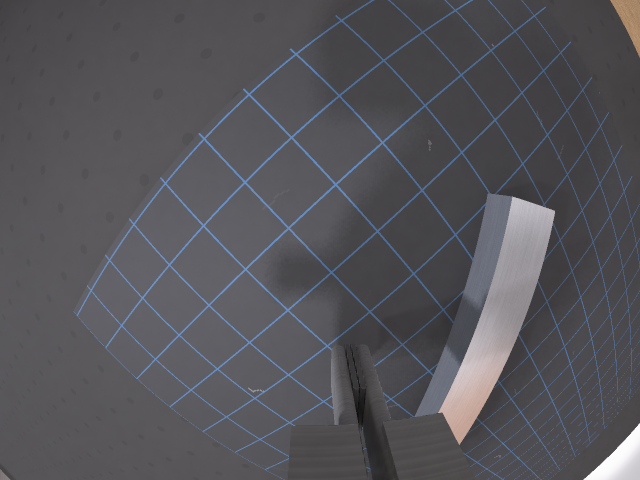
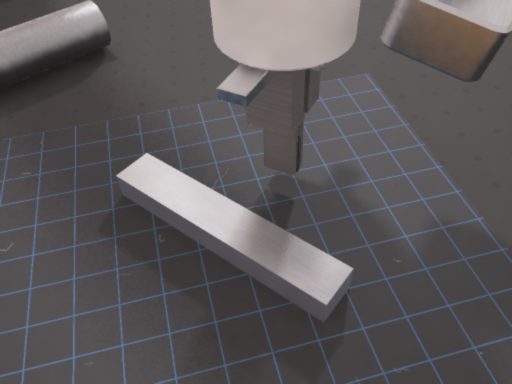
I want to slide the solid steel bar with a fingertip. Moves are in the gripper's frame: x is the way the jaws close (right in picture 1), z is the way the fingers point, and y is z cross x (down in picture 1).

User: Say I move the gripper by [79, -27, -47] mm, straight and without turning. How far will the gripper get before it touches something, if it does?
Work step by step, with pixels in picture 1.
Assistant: Path of the gripper's tip: [348, 365] to [633, 331]
Height above the table: 10 mm to 57 mm
Nothing is in the way.
Answer: All the way
